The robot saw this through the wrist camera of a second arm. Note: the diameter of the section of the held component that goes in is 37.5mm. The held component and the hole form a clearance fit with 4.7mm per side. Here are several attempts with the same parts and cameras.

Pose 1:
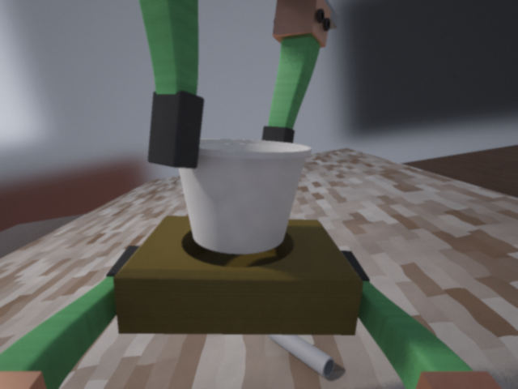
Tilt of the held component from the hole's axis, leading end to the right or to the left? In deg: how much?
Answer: 0 deg
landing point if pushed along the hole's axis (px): (238,240)

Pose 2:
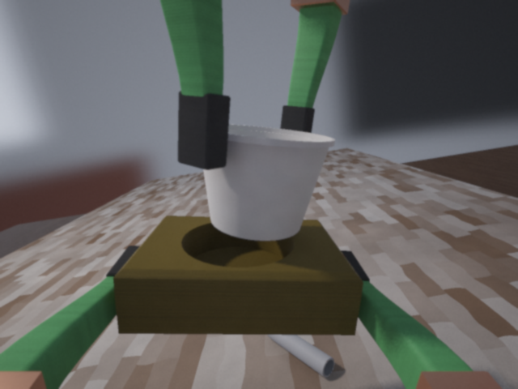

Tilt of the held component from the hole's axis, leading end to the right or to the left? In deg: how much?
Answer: left, 3 deg
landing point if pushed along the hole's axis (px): (254,238)

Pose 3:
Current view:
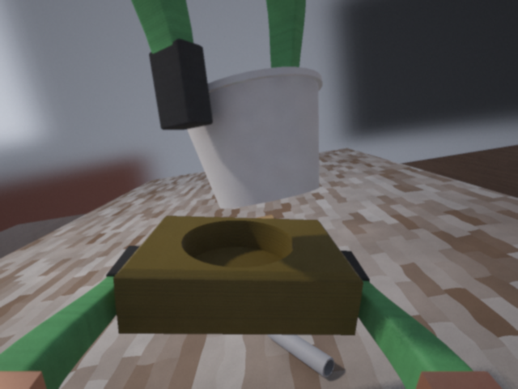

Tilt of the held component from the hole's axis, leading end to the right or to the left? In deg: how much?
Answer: right, 14 deg
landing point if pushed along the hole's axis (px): (266,249)

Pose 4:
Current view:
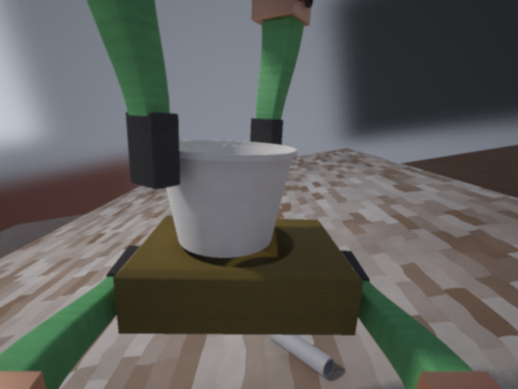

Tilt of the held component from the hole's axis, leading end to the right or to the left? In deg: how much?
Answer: 0 deg
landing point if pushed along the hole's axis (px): (225,241)

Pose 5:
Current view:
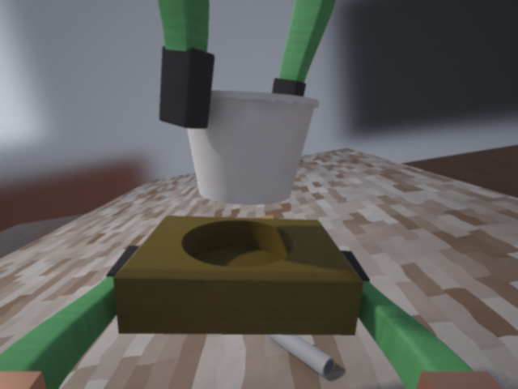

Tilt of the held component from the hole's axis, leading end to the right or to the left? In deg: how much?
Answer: 0 deg
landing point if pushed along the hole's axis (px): (243,236)

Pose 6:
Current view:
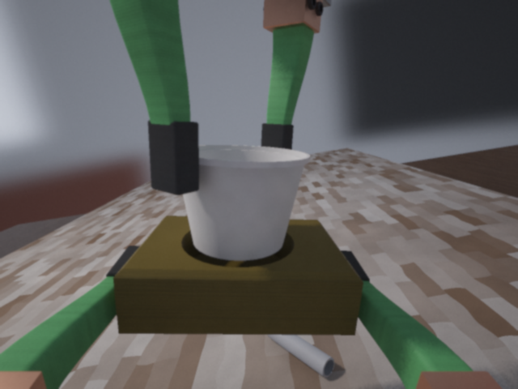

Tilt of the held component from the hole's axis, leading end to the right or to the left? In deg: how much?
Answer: 0 deg
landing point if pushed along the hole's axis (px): (238,239)

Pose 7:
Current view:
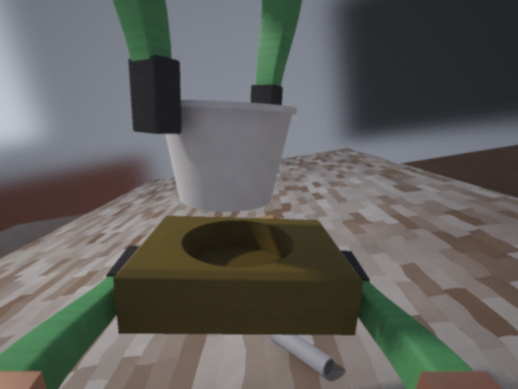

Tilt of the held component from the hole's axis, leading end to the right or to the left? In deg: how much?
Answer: 0 deg
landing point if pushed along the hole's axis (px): (225,235)

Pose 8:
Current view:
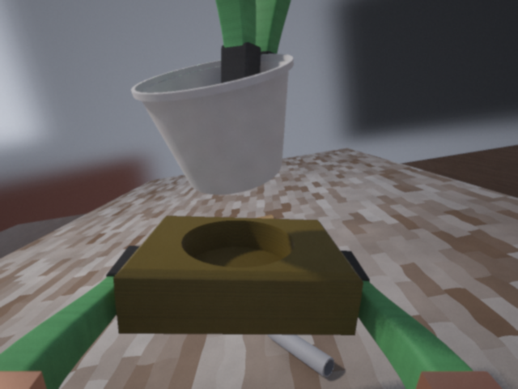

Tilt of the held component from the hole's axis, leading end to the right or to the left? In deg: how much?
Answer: right, 13 deg
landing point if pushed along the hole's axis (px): (233,237)
